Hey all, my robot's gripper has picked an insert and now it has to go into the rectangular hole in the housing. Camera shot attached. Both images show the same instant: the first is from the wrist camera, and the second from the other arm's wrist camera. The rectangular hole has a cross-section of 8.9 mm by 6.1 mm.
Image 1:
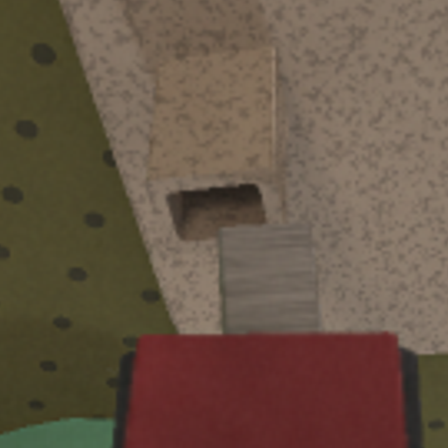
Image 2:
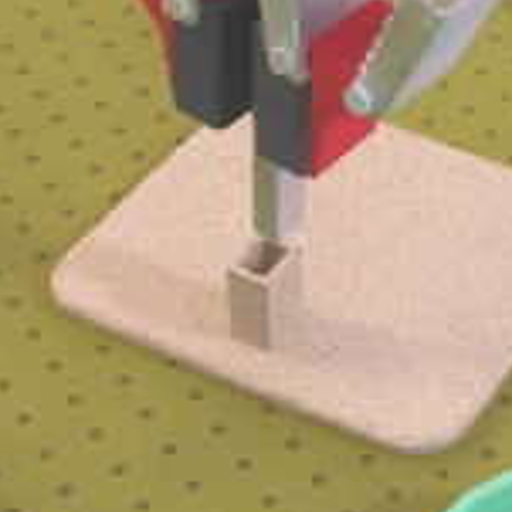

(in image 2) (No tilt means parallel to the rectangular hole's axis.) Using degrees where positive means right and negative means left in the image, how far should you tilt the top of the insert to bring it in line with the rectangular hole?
-2.7°
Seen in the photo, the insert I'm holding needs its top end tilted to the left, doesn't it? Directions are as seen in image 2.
Yes
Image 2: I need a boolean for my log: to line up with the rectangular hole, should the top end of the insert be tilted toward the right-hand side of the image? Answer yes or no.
no
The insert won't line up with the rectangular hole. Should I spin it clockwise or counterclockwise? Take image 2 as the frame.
Spin it 6.9° counterclockwise.
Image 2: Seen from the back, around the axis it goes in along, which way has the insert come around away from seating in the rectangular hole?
Clockwise
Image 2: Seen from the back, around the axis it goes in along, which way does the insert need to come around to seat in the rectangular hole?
Counterclockwise
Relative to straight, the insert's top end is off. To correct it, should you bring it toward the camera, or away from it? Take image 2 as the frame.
toward
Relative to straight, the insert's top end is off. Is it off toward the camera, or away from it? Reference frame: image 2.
away
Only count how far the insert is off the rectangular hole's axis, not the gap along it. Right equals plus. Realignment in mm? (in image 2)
-3.2 mm
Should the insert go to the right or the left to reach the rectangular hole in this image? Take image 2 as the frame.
The left
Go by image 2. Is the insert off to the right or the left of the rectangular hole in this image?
The right
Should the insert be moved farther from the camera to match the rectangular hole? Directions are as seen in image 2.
No
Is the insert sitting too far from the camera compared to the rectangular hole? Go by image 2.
Yes
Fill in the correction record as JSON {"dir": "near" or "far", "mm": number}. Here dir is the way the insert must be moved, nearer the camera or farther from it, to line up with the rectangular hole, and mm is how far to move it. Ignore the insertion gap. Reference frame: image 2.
{"dir": "near", "mm": 3.3}
